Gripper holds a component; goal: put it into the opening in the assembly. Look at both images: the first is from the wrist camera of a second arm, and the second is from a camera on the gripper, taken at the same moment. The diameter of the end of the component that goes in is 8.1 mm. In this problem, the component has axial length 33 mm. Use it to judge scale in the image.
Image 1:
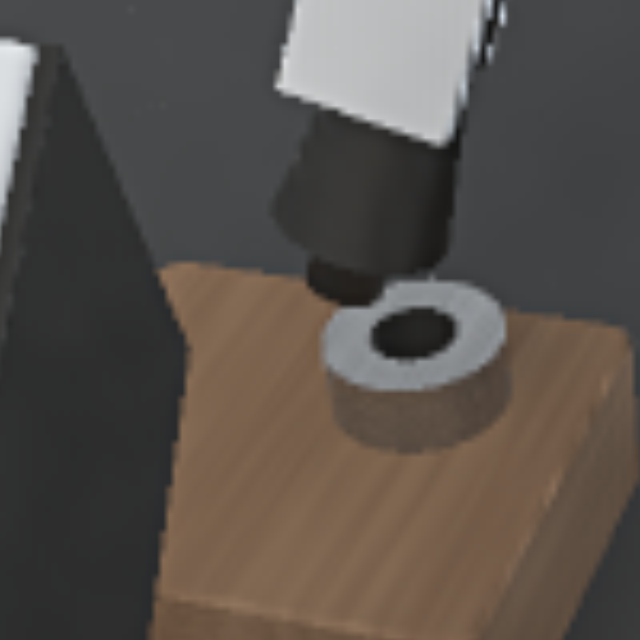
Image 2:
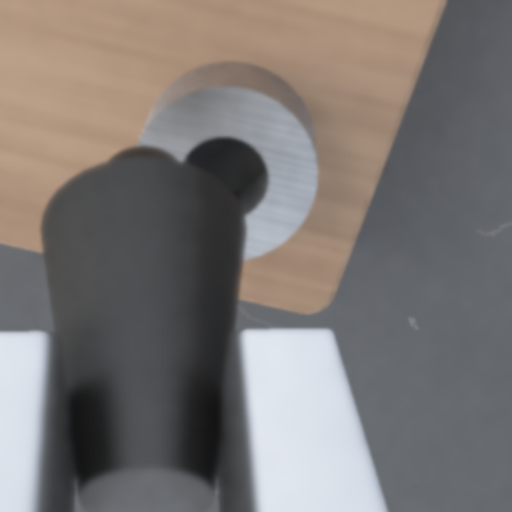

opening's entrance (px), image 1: (414, 333)
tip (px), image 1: (343, 286)
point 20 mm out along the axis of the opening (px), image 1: (393, 177)
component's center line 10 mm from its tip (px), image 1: (367, 203)
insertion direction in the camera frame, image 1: [0.02, 0.84, 0.54]
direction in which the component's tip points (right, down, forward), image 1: [-0.32, 0.85, 0.42]
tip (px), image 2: (143, 178)
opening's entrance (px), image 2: (223, 179)
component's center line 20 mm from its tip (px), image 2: (145, 350)
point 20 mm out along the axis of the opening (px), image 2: (209, 272)
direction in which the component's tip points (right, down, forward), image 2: [-0.02, -0.83, 0.55]
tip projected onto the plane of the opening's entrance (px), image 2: (158, 134)
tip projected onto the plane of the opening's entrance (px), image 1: (357, 372)
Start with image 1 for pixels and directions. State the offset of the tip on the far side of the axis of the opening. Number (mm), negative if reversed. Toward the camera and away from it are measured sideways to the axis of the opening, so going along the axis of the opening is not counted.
-5.4
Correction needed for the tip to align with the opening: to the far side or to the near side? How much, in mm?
far side, 5.4 mm
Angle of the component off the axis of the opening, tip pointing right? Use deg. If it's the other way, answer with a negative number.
-21
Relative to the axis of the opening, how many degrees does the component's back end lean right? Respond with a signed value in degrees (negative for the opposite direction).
21
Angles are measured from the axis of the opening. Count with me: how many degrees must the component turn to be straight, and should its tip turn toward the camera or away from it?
2 degrees, away from the camera.
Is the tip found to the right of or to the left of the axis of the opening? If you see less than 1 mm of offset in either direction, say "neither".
left
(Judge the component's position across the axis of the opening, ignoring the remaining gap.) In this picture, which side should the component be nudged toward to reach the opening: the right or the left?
It should be nudged toward the right.
